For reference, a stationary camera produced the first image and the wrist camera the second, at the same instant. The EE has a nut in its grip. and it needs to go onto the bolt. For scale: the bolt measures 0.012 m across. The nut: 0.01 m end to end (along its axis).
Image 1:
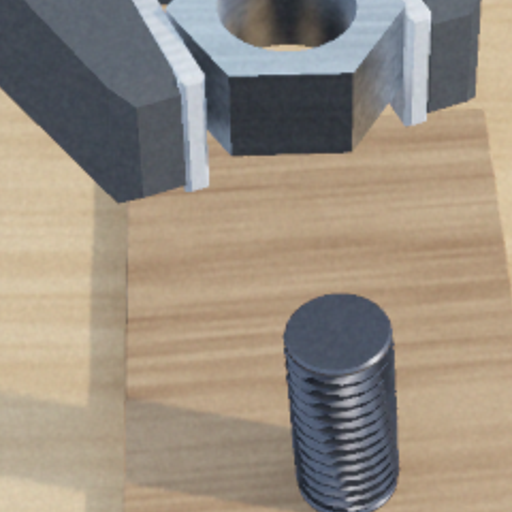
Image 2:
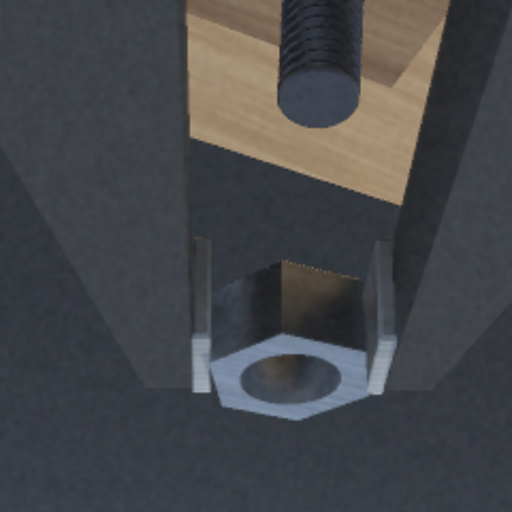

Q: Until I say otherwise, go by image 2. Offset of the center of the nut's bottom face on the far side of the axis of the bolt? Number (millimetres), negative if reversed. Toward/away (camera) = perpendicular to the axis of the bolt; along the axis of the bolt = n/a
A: -2.1

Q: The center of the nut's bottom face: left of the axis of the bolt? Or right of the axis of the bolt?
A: left

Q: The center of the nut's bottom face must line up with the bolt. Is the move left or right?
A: right

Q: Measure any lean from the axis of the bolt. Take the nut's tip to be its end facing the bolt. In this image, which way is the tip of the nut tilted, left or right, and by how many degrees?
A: Left, 3 degrees

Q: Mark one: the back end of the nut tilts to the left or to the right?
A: right
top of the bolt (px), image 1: [338, 331]
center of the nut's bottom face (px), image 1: [288, 88]
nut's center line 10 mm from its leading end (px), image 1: [287, 7]
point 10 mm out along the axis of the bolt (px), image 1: [333, 267]
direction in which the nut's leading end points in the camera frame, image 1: [-0.09, 0.73, 0.68]
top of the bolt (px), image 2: [318, 100]
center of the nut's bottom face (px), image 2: [289, 309]
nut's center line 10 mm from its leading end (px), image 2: [290, 378]
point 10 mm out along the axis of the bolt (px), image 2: [315, 160]
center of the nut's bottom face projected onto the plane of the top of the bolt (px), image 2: [300, 88]
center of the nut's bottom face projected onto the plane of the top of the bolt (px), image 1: [307, 327]

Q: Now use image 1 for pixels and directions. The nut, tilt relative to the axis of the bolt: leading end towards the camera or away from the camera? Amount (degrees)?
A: towards, 1°
